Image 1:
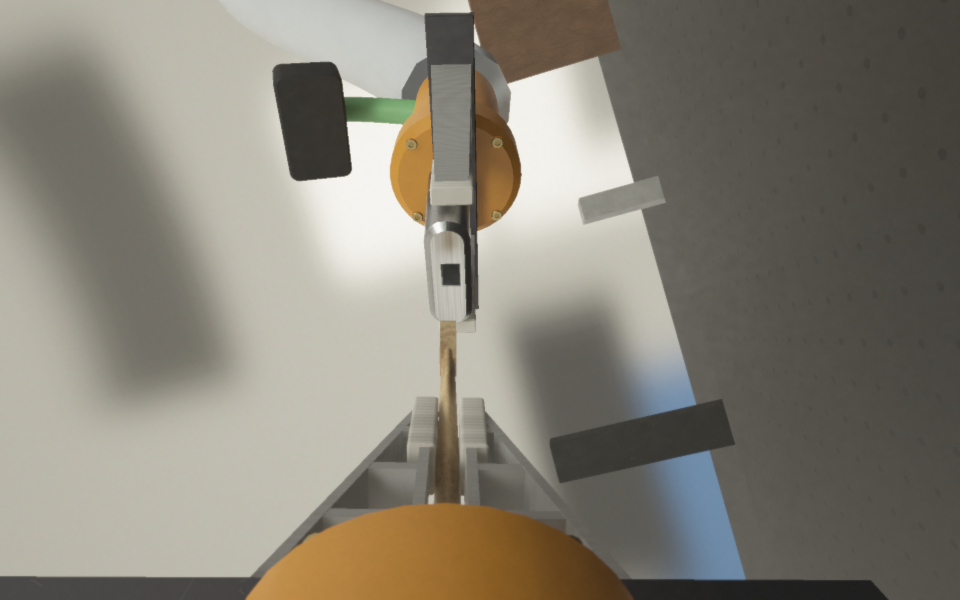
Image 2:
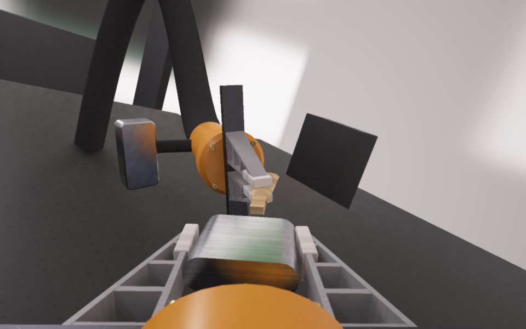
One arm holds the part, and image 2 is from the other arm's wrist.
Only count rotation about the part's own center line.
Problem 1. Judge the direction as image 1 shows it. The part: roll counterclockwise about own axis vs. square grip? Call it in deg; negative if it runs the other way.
+2
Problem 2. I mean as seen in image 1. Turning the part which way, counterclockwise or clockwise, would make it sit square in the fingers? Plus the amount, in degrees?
Clockwise, 2°
